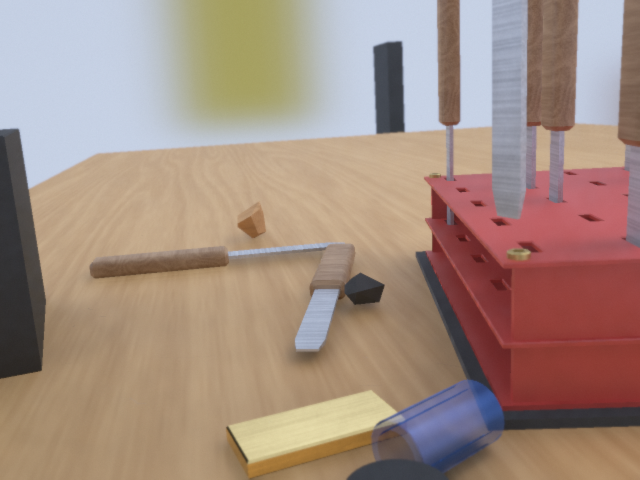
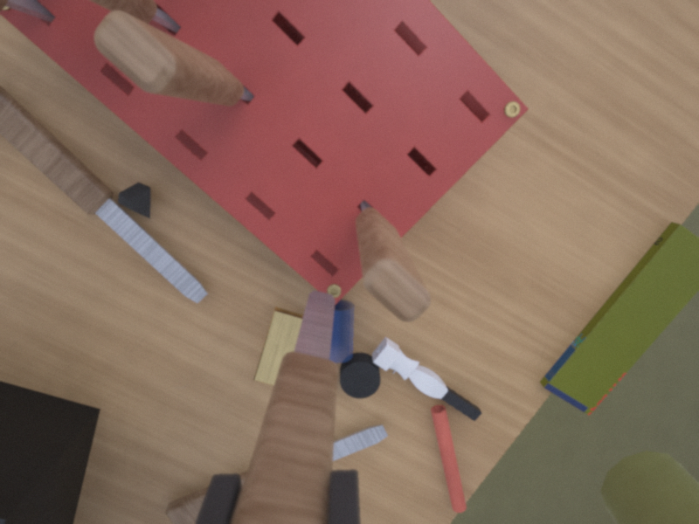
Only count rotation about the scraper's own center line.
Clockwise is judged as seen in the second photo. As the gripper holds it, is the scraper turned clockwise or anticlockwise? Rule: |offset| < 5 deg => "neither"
Clockwise
